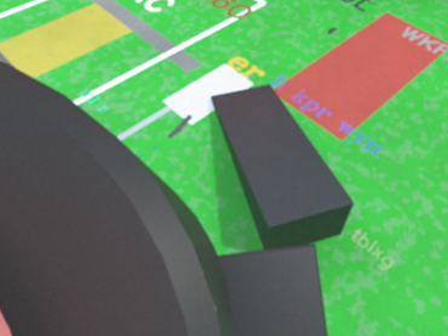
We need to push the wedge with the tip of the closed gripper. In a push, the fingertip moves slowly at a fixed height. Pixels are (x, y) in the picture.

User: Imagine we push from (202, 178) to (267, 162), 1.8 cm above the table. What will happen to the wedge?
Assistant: It slides along with almost no turn.
